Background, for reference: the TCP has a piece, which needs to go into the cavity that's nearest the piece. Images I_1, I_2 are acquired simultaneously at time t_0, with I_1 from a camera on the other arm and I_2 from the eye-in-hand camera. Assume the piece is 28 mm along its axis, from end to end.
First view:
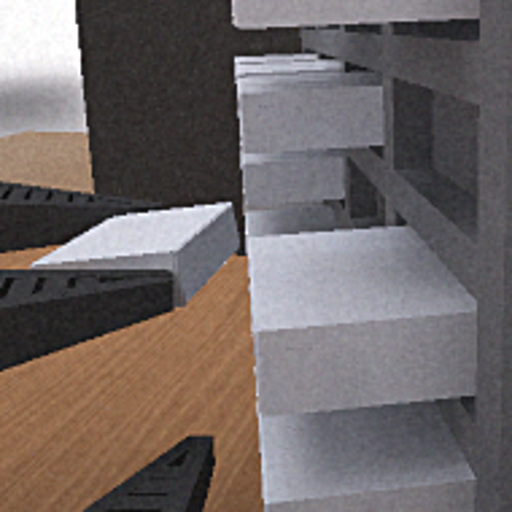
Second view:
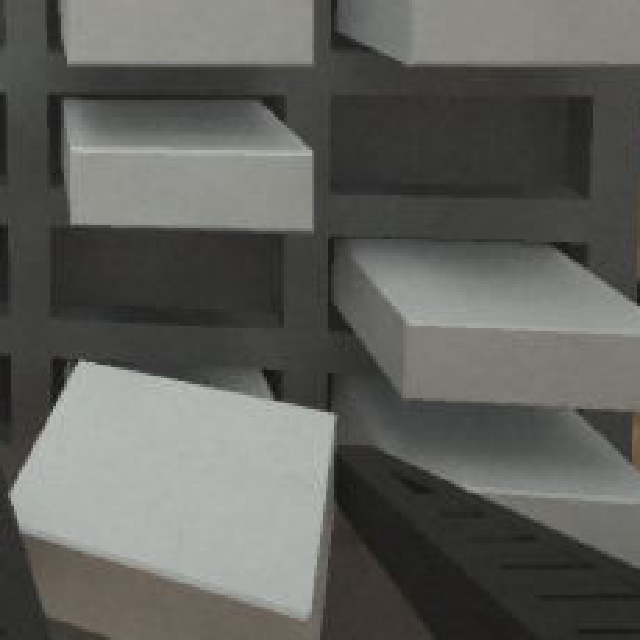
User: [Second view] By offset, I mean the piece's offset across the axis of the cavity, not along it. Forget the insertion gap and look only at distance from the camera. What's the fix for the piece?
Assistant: Move it toward the camera.
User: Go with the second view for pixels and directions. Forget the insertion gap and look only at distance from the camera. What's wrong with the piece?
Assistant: Too far from the camera.
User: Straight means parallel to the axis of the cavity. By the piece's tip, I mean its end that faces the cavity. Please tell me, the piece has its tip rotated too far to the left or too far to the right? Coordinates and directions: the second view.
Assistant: Too far to the right.
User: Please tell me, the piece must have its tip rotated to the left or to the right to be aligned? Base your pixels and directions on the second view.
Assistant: To the left.
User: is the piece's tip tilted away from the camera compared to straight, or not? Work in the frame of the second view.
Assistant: no
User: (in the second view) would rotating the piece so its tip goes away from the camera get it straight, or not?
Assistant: yes
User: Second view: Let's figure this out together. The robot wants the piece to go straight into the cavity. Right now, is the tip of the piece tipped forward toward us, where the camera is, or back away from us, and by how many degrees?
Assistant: Forward toward us, 2 degrees.
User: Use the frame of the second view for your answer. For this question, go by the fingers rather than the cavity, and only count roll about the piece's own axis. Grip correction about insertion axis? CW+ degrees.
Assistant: +5°
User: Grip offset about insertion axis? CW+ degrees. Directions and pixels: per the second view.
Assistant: -5°
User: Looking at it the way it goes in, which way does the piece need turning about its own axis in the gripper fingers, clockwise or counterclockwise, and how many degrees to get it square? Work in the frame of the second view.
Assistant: 5° clockwise
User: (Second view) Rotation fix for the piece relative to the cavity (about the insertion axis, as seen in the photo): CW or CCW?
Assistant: CW
